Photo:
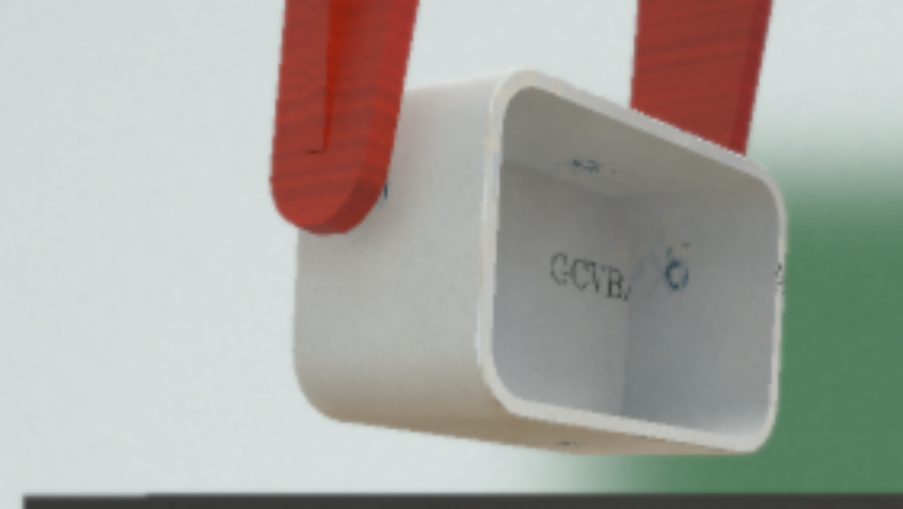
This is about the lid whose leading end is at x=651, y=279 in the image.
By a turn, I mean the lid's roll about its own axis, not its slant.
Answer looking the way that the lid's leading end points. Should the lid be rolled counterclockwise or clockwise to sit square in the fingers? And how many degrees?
6° counterclockwise
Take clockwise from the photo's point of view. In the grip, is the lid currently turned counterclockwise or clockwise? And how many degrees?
6° counterclockwise
